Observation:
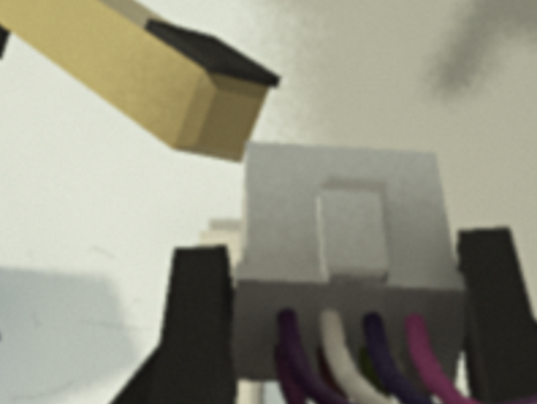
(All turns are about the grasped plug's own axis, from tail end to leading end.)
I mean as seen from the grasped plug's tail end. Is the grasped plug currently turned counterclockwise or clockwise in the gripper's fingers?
clockwise
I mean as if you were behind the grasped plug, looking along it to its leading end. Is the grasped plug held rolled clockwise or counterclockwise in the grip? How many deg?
clockwise, 9°
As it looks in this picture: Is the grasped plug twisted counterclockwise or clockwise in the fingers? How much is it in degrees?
clockwise, 9°
